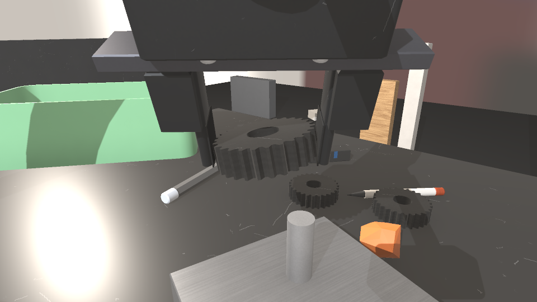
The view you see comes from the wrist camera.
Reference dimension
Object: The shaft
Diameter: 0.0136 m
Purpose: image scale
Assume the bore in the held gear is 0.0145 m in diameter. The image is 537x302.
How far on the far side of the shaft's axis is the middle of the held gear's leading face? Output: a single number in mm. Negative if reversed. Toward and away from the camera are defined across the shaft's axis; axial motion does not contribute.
-2.8

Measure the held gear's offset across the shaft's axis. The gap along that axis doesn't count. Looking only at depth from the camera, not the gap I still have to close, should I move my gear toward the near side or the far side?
Toward the far side.

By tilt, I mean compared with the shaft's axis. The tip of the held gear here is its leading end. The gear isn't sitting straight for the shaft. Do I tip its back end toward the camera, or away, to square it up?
Toward

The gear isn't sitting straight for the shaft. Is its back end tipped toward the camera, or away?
Away

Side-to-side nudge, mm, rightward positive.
15.8 mm

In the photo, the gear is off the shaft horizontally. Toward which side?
The left side

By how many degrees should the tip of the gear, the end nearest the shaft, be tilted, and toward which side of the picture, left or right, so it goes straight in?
10° to the left

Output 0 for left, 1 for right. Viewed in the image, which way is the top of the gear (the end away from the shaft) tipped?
0

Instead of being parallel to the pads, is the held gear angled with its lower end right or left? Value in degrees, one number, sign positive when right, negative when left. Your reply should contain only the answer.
9

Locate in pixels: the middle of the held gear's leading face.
(267, 158)

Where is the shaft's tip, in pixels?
(301, 218)

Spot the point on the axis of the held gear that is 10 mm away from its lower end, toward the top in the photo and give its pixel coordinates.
(263, 136)

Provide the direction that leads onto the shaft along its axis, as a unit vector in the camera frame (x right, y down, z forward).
[0.01, 0.93, 0.36]

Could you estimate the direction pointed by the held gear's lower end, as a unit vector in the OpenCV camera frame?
[0.17, 0.93, 0.32]

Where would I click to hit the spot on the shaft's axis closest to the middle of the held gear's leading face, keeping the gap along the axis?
(303, 156)

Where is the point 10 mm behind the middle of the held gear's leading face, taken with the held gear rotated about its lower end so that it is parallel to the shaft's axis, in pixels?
(267, 136)

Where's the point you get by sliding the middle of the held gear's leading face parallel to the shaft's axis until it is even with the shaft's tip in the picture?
(268, 220)
